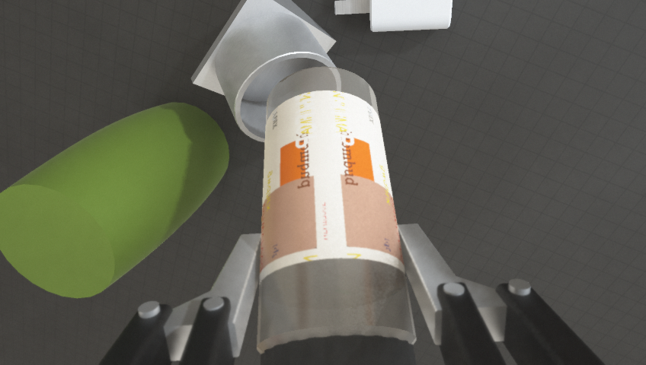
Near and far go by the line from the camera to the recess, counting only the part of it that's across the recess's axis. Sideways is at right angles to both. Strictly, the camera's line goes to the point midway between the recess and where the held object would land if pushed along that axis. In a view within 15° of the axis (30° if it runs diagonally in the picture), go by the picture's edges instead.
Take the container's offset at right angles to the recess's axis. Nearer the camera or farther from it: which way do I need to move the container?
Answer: Farther from it.

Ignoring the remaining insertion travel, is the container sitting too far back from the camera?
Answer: No.

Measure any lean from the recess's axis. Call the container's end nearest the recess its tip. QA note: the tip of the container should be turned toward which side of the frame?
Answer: Left

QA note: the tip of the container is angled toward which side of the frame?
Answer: Right

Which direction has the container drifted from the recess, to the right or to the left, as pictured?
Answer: It has drifted to the right.

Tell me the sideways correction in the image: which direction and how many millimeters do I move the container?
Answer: Left, 10.9 mm

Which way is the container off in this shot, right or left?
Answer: It's off to the right.
